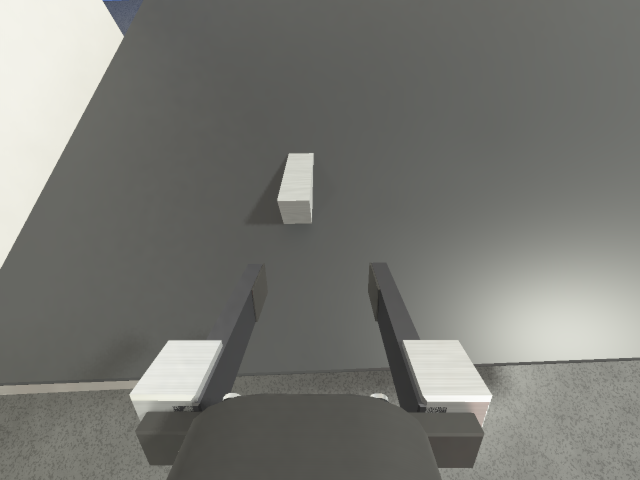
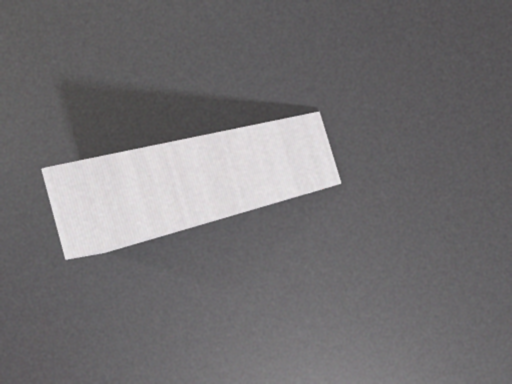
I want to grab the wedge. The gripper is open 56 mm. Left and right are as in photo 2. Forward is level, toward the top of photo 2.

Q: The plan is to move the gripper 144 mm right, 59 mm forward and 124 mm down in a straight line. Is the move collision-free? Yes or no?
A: No
